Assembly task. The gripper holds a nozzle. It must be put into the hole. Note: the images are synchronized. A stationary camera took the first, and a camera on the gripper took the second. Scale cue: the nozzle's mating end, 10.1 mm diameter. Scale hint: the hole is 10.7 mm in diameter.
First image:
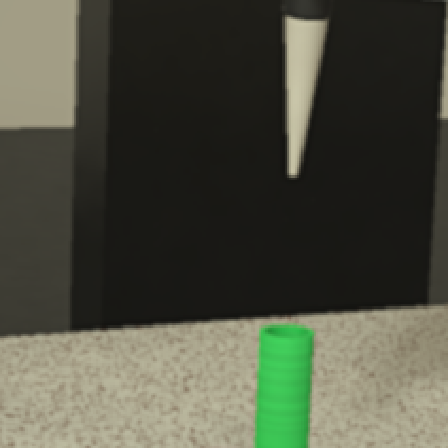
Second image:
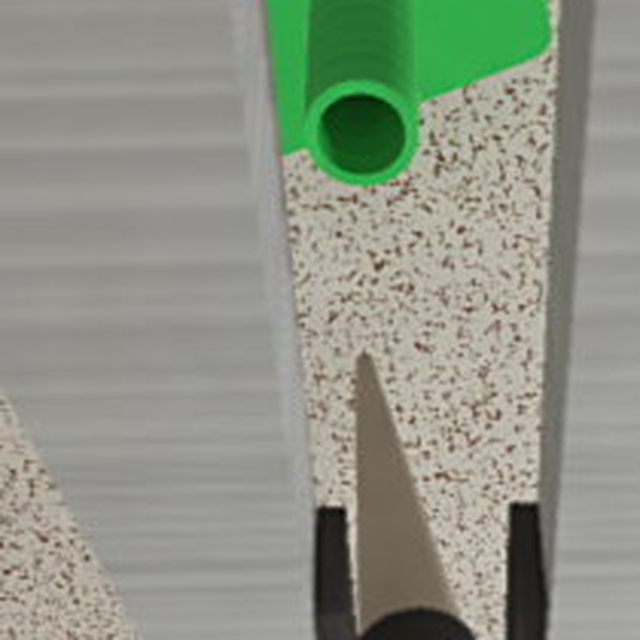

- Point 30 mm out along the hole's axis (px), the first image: (292, 214)
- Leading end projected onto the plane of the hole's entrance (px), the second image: (365, 139)
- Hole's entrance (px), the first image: (287, 331)
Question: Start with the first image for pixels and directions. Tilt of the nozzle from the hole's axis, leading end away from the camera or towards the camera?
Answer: Away
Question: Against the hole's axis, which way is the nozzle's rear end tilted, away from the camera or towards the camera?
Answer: Towards
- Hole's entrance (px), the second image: (361, 135)
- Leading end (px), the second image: (364, 361)
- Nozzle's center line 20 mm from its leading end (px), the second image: (386, 494)
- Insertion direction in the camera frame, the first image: [-0.07, 0.97, 0.24]
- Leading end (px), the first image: (293, 174)
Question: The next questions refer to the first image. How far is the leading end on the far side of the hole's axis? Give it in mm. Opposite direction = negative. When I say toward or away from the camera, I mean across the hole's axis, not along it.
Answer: -0.5
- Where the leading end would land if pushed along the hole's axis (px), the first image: (285, 331)
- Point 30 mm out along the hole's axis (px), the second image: (360, 295)
